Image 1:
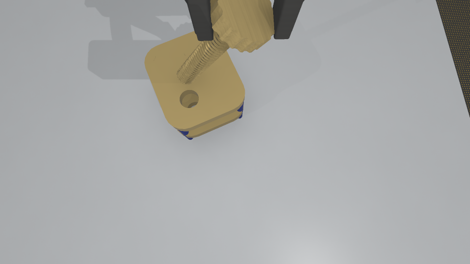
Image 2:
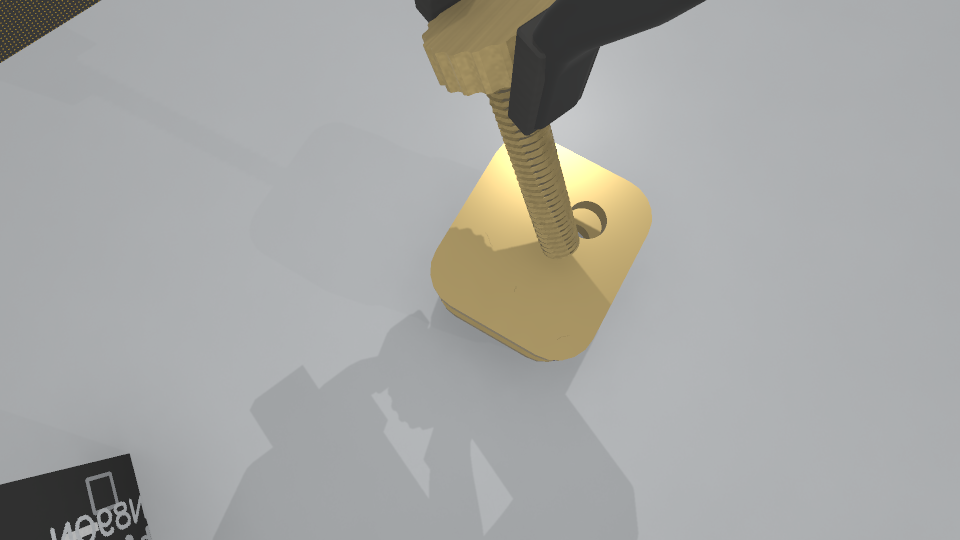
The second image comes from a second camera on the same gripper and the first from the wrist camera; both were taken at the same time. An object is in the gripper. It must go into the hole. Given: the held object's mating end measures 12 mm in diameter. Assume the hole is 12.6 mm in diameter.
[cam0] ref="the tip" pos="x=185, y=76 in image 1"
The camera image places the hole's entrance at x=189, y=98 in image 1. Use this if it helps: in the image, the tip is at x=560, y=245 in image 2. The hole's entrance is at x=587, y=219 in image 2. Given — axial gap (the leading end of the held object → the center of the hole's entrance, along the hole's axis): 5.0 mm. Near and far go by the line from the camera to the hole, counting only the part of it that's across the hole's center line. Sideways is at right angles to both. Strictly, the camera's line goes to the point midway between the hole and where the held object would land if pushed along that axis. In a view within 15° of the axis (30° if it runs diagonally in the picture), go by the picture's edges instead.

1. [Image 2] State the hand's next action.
Swing the object's tail end 18.6° right and 25.7° toward the bottom of the picture, pivoting on its tip. Move the object 9.7 mm right and 9.6 mm toward the top of the picture. Then guide it straight in.
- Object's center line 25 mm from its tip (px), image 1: x=201, y=59
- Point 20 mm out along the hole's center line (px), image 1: x=182, y=86
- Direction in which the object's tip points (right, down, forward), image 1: [-0.54, 0.18, 0.82]
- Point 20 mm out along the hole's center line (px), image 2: x=603, y=197
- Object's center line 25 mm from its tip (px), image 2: x=542, y=184
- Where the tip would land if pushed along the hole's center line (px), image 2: x=557, y=249
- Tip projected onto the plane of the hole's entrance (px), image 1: x=186, y=79
